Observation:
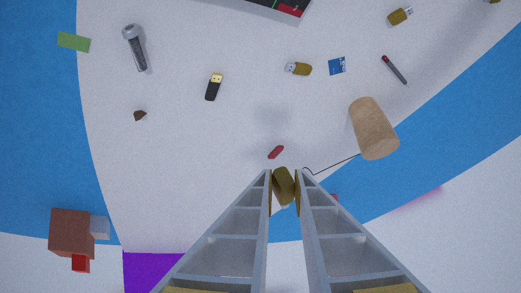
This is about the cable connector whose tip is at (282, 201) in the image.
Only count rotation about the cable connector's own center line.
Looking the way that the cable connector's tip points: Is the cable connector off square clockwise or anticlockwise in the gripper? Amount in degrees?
anticlockwise, 25.1°
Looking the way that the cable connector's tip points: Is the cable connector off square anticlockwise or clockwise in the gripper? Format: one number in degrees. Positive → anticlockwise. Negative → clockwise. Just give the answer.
25.1
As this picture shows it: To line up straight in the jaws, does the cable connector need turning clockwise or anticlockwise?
clockwise
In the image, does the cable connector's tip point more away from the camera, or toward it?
away
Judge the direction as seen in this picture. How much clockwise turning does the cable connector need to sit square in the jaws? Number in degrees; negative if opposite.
25.1
